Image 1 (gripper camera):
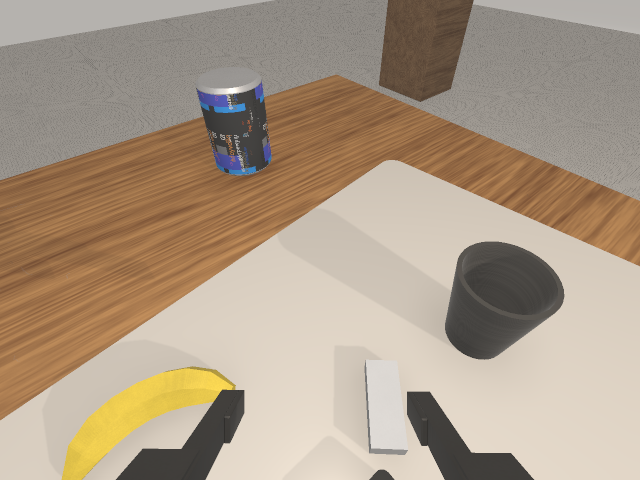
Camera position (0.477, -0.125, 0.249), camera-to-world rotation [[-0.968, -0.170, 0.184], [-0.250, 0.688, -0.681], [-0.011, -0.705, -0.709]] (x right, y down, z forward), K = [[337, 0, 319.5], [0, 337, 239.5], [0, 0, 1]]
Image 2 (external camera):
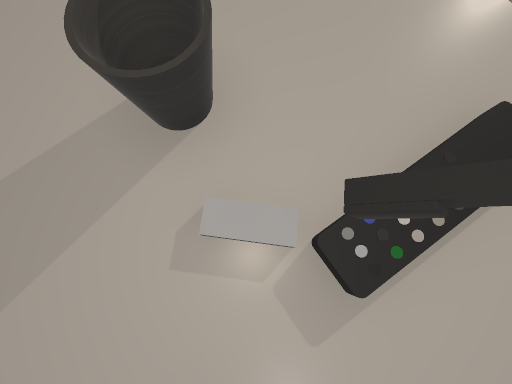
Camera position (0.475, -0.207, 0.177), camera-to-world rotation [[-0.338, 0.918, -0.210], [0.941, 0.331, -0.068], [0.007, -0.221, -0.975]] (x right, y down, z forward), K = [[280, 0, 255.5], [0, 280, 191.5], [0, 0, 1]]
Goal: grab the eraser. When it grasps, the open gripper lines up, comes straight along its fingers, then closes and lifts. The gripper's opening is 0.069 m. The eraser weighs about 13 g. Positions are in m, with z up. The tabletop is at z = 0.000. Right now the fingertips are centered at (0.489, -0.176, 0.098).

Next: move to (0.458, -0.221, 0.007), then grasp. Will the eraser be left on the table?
No

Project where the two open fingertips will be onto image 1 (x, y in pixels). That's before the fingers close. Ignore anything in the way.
(334, 395) and (434, 396)

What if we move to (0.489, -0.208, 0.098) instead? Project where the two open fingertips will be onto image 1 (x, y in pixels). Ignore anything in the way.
(270, 335) and (411, 336)

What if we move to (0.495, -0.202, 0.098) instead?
(254, 344) and (397, 345)

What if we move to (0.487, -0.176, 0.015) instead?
(271, 452) and (386, 454)

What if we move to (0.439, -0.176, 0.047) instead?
(353, 463) and (490, 465)

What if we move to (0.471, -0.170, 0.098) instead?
(280, 429) and (452, 431)

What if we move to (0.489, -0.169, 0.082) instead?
(244, 431) and (399, 433)

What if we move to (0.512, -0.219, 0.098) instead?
(237, 307) and (368, 308)
